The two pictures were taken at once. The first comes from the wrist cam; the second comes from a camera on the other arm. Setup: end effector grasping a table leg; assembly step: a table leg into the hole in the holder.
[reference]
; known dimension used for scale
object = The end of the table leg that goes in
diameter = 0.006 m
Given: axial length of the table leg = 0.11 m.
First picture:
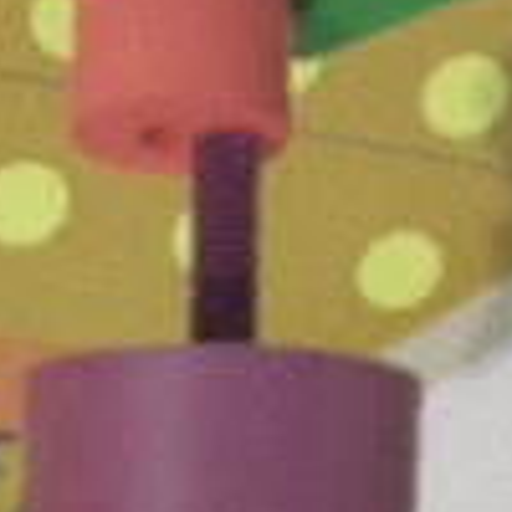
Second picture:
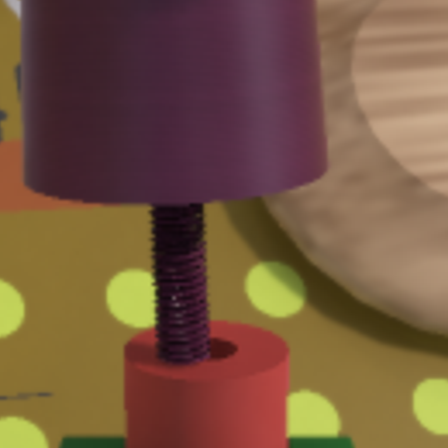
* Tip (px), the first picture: (226,138)
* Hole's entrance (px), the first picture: (179,137)
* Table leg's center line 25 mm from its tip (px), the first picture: (221,446)
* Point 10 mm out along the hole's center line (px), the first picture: (177,255)
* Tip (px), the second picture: (183,356)
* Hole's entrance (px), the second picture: (206,349)
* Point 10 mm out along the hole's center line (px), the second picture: (205,261)
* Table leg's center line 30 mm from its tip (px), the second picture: (171,76)
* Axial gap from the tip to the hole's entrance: 0.3 mm
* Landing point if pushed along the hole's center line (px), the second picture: (183,359)
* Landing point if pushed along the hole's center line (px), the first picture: (226,134)
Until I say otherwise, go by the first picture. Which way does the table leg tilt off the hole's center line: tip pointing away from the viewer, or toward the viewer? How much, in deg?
Toward, 3.6 deg
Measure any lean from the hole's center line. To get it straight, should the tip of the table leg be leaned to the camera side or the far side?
Lean it 3.6° to the far side.
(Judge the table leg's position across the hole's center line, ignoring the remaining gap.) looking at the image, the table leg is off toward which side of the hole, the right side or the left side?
the right side
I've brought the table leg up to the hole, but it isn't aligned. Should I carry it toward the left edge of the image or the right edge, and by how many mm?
The left edge, 3.8 mm
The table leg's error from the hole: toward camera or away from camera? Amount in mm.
Toward camera, 0.8 mm.
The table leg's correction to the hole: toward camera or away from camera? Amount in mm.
Away from camera, 0.8 mm.
